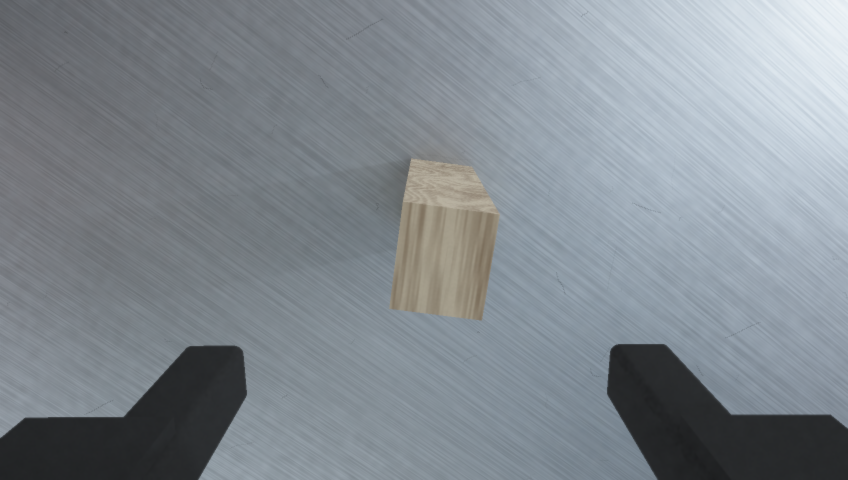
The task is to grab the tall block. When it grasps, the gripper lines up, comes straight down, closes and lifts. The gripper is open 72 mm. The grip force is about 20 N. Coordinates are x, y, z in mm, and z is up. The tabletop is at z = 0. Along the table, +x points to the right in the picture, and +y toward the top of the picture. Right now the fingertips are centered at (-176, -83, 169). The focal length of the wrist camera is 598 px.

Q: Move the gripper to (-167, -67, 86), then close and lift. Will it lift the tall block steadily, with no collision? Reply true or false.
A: true

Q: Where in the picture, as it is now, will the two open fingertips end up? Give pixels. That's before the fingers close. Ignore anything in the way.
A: (345, 210) and (563, 209)

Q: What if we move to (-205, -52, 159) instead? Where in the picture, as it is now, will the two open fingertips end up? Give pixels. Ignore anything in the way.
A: (114, 212) and (464, 210)

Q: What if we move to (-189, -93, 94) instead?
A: (276, 293) and (496, 292)
